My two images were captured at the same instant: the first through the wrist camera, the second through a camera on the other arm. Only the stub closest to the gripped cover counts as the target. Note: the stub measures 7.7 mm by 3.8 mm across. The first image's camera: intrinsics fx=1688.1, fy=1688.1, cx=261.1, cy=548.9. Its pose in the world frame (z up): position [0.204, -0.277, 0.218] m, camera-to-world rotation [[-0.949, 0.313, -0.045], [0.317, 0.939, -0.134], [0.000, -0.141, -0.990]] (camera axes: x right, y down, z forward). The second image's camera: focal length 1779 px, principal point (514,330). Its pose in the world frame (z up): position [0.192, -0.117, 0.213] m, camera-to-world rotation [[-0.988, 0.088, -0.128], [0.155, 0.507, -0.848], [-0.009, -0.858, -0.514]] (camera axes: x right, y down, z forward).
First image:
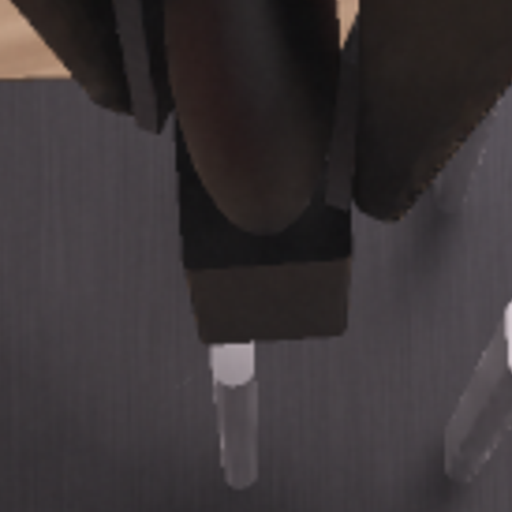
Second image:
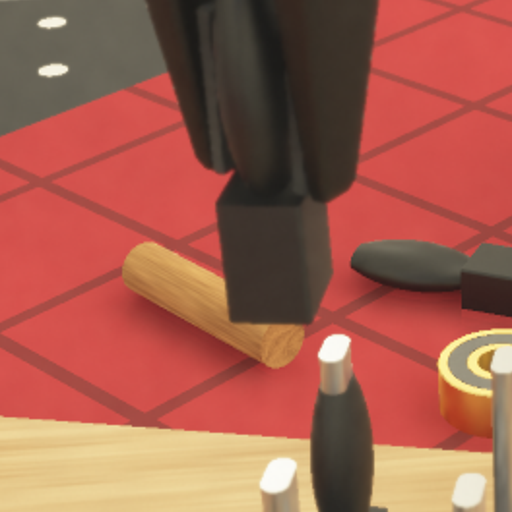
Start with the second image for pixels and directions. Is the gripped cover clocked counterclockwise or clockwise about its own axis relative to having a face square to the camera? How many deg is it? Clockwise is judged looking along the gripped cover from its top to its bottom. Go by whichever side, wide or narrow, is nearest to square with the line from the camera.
Clockwise, 15°
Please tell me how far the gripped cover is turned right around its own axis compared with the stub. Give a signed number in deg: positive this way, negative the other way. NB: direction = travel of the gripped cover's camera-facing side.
2
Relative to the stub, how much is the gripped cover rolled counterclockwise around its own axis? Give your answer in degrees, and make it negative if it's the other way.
2
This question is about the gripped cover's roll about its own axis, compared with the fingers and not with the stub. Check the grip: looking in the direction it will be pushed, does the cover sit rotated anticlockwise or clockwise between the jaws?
It sits rotated anticlockwise between the jaws.
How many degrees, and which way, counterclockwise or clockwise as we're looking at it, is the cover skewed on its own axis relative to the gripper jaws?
27 degrees counterclockwise
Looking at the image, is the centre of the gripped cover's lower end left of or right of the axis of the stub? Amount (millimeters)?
Right, 2.7 mm
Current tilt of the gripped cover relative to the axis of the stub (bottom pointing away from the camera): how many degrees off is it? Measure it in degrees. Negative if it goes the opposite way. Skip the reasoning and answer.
-2
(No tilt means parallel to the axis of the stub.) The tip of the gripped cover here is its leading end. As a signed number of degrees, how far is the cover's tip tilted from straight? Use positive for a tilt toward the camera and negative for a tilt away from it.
+2°
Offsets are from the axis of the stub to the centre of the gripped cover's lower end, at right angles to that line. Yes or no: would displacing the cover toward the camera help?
No
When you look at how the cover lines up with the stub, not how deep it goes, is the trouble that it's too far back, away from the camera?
No
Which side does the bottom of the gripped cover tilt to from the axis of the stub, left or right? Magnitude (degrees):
Right, 1°
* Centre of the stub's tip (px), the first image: (232,343)
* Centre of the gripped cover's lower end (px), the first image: (266,245)
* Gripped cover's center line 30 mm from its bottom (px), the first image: (253,50)
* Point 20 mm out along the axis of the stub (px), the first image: (228,274)
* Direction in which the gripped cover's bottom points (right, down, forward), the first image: [0.03, 0.17, 0.98]
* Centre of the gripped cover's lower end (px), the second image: (282,298)
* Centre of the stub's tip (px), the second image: (278,474)
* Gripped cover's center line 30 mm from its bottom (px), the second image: (258,74)
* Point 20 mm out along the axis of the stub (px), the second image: (266,348)
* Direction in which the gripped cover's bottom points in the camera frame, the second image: [0.03, 0.87, 0.48]
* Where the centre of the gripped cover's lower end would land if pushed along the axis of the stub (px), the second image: (298,478)
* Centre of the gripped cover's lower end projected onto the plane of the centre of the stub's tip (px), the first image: (265,347)
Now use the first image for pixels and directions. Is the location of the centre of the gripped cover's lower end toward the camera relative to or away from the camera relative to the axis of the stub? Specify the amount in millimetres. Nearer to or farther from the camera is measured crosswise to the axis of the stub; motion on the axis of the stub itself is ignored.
Toward, 0.4 mm
